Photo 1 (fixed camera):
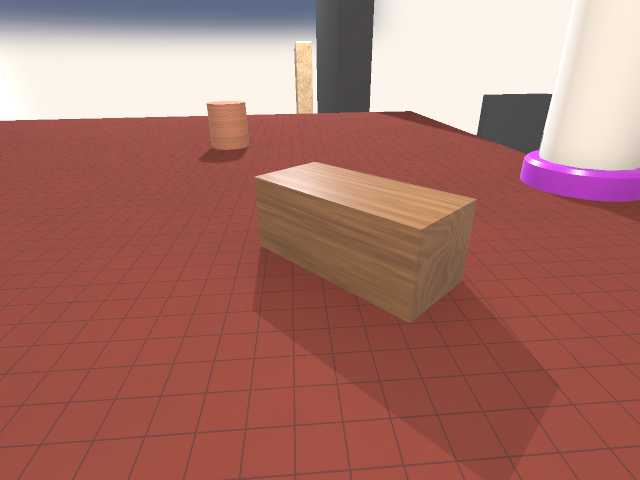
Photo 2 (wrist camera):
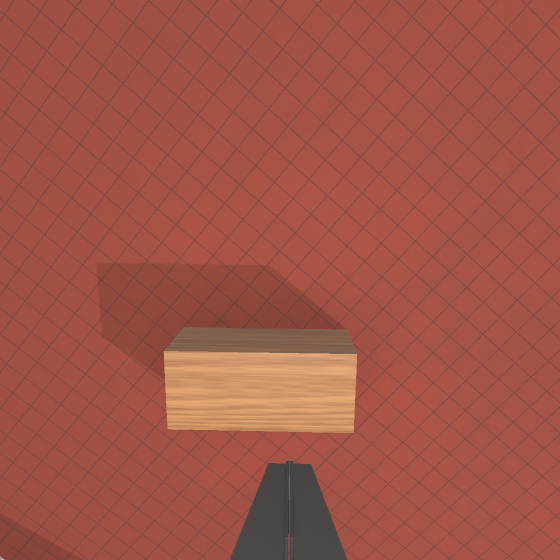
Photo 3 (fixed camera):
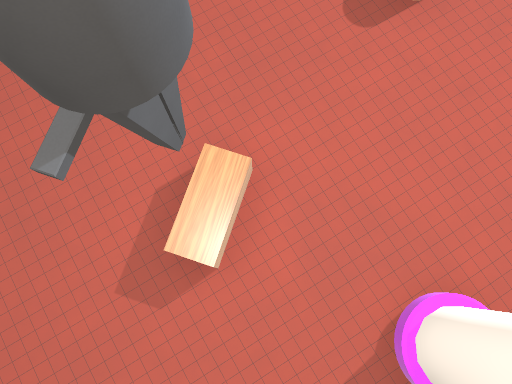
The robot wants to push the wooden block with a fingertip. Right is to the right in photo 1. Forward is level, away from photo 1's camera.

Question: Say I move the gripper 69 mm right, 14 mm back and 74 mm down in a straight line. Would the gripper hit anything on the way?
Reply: No
